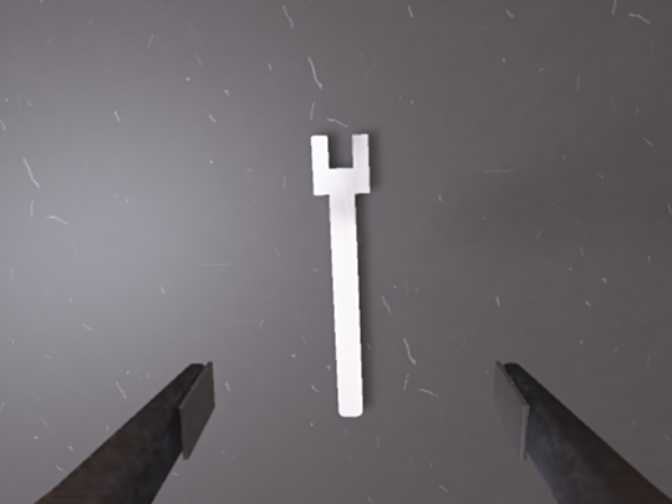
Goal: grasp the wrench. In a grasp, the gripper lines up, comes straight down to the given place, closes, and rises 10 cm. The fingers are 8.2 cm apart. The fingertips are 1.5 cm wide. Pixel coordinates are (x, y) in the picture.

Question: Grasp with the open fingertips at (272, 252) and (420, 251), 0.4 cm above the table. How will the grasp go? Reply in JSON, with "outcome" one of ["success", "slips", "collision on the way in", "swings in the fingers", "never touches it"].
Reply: {"outcome": "success"}
